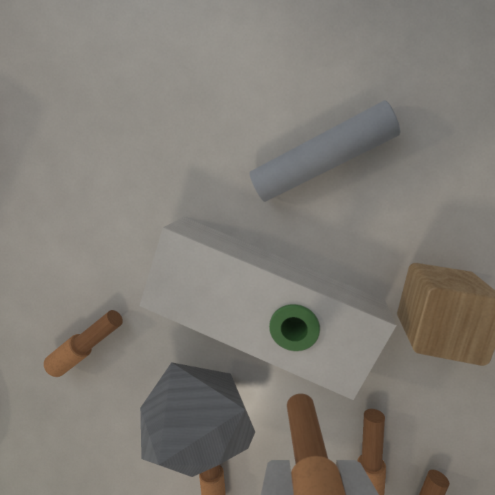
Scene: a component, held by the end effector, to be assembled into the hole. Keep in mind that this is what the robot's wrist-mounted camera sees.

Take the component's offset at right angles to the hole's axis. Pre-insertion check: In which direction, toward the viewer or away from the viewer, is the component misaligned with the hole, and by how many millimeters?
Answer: Away from the viewer, 14.9 mm
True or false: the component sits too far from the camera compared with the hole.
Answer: True
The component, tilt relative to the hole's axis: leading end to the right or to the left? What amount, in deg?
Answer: 11° left
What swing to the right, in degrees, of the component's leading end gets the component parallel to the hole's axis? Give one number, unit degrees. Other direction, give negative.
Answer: 11
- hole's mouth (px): (294, 329)
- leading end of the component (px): (300, 405)
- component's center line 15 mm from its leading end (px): (307, 441)
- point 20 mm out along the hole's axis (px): (290, 359)
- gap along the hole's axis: 22.1 mm
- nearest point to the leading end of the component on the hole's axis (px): (289, 362)
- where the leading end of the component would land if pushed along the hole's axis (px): (303, 366)
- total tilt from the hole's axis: 11°
